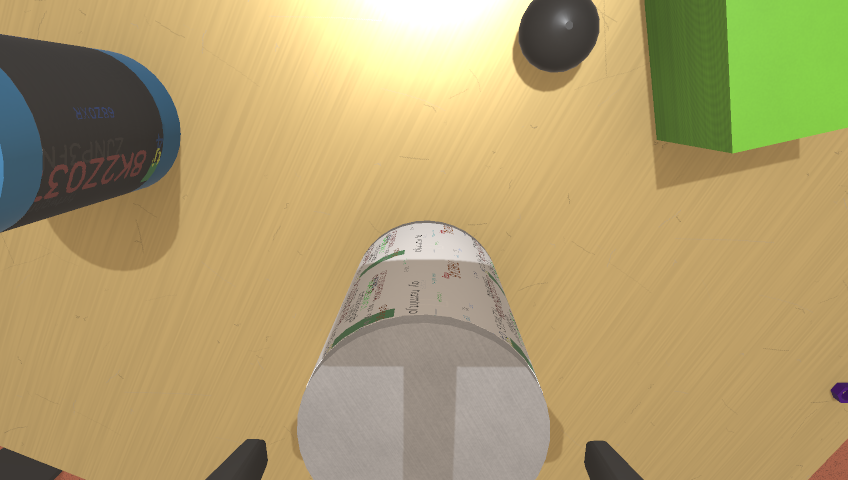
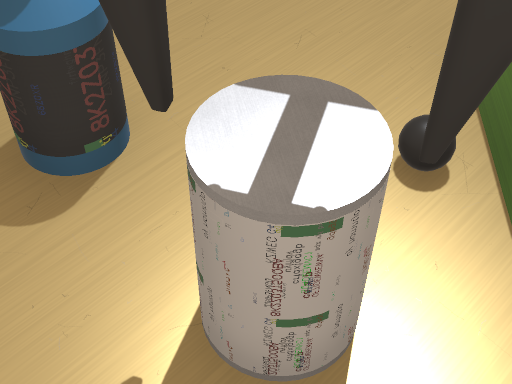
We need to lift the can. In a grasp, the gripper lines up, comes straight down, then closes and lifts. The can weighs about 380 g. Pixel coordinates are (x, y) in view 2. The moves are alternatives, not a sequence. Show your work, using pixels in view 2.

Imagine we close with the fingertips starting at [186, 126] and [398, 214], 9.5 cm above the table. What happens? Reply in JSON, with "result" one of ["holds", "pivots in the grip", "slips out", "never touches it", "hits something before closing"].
Way in: clear.
The fingers overlap it by 1.5 cm from their tips.
Width at the pads: 7.3 cm
Once gripped, the pads press on it head-on.
Weight: about 380 g
Center of mass: [283, 236], 0.1 cm horizontally from the middle of where it's gripped
The pads can hold that.
Answer: {"result": "holds"}

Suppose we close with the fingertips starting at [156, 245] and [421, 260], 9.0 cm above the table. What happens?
Way in: clear.
The fingers overlap it by 2.0 cm from their tips.
They meet a corner or a slope.
That's too steep for friction to hold.
Answer: It slips out as the fingers close.

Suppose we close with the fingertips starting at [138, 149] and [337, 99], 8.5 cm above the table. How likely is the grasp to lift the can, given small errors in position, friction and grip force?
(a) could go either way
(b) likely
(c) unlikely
Way in: clear.
The fingers overlap it by 2.5 cm from their tips.
They meet a corner or a slope.
That's too steep for friction to hold.
Answer: c

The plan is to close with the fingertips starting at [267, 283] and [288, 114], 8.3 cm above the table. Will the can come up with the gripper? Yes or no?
Way in: clear.
The fingers overlap it by 2.7 cm from their tips.
Width at the pads: 7.3 cm
Once gripped, the pads press on it head-on.
Weight: about 380 g
Center of mass: [283, 236], 0.3 cm horizontally from the middle of where it's gripped
The pads can hold that.
Answer: Yes

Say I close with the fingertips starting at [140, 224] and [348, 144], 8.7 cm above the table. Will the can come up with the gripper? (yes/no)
Way in: a finger hits the can at [354, 92].
Answer: no
